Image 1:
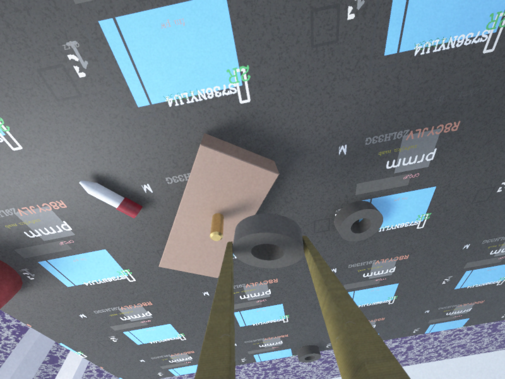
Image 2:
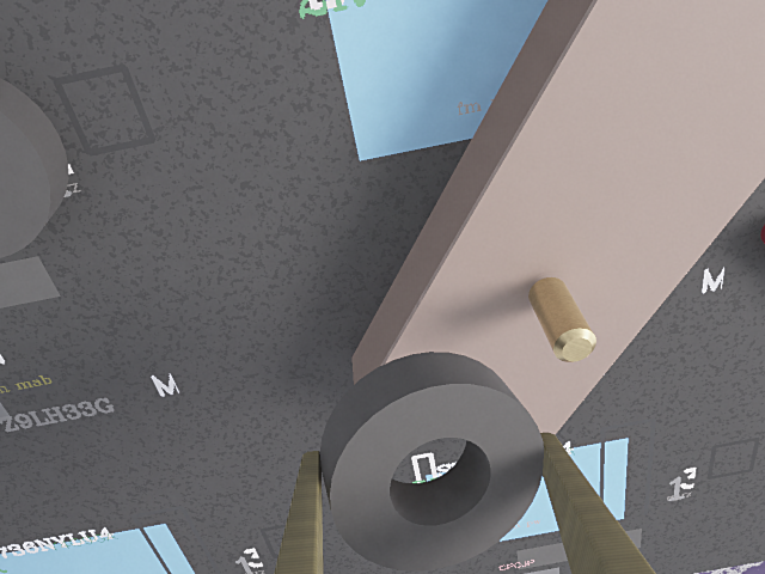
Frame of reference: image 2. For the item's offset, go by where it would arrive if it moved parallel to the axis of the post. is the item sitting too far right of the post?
no

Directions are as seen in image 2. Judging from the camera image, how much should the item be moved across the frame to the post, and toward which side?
35.7 mm toward the right

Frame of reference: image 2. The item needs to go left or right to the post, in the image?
Right

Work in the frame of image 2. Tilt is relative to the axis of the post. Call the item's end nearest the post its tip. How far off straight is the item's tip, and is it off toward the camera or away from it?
8°, away from the camera

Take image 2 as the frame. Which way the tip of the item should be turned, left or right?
It should be turned to the right.

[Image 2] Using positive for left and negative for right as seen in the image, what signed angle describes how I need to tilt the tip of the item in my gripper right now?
-12°

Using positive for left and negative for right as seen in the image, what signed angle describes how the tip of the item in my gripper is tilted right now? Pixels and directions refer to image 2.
12°

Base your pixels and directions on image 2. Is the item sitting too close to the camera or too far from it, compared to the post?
Too far
